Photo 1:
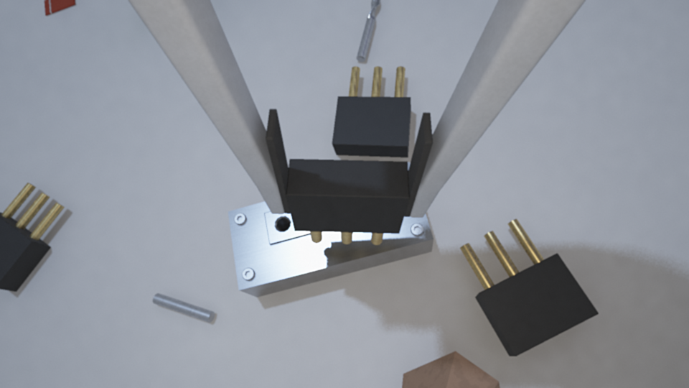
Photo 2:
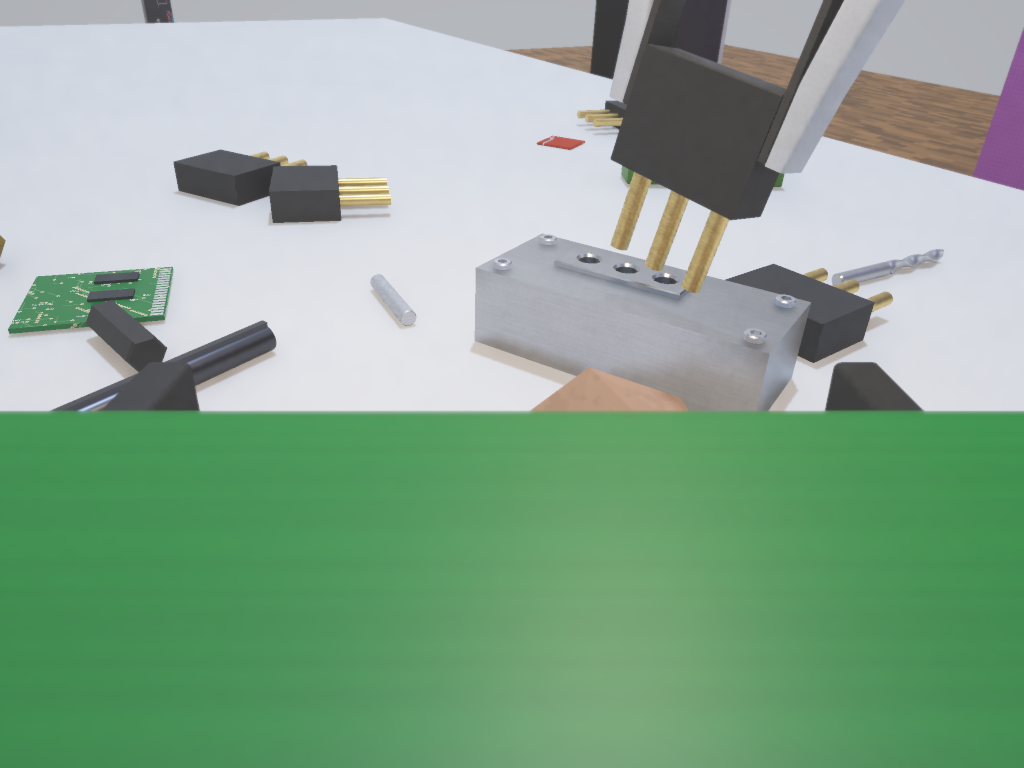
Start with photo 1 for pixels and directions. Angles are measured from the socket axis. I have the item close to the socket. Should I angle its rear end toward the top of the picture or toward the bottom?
Bottom

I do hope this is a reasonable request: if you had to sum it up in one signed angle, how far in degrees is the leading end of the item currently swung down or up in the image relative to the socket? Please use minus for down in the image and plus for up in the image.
-8°

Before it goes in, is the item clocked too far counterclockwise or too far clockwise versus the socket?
clockwise

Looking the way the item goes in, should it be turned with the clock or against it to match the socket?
Against it

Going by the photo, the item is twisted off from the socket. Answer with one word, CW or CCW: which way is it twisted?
CW

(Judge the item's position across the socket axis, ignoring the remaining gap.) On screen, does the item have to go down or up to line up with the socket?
Up

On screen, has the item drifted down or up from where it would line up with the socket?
Down

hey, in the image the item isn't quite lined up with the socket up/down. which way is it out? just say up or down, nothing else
down

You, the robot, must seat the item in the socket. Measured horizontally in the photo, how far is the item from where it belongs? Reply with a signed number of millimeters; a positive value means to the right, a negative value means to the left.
+17.9 mm

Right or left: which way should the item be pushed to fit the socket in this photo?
It should be pushed to the left.

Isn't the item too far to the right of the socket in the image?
Yes

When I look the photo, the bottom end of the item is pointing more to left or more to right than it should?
left

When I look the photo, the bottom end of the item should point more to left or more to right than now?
right
